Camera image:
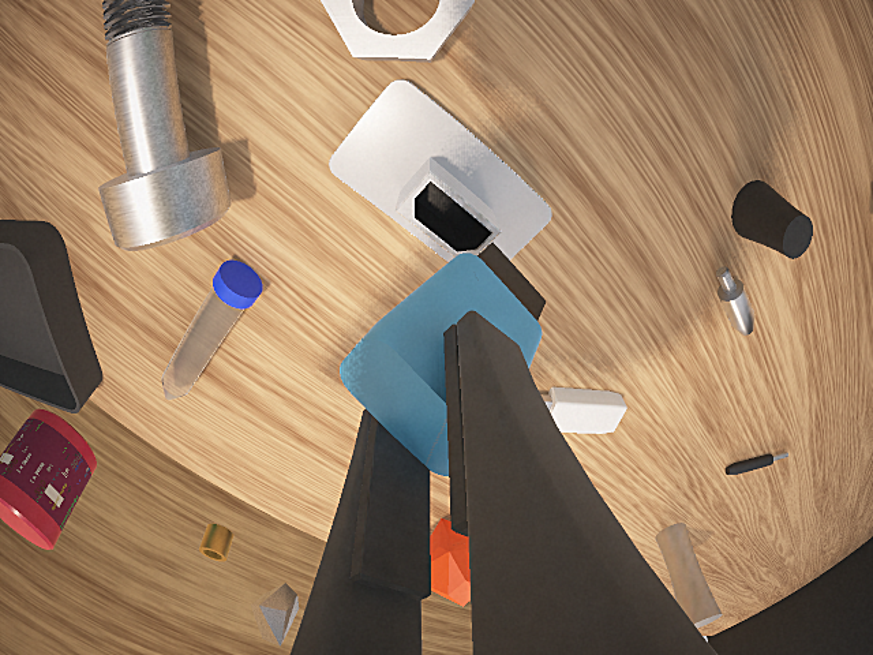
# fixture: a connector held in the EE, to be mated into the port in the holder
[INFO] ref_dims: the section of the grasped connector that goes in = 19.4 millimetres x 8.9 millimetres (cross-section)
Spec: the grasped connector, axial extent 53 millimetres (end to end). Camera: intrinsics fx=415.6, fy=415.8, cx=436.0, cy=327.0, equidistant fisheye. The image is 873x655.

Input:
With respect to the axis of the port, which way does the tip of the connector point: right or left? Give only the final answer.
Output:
Right
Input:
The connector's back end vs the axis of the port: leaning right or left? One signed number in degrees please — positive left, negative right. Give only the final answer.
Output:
22
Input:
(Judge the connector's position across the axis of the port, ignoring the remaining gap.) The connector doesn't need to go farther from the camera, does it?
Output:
No, it doesn't.
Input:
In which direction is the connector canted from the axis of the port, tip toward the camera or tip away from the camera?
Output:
Away
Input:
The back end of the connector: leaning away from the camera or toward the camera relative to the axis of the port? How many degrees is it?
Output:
11 degrees toward
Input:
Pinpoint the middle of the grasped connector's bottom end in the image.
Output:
(507, 281)
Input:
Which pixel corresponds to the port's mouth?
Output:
(449, 221)
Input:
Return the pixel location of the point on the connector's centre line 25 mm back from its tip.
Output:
(474, 326)
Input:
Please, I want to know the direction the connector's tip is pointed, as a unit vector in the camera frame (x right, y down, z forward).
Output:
[0.40, -0.44, 0.81]
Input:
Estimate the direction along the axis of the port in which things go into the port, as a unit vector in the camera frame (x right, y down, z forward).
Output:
[-0.01, -0.55, 0.83]
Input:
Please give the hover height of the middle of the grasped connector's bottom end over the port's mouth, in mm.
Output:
6.4
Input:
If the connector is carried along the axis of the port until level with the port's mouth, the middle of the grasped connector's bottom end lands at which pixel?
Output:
(503, 270)
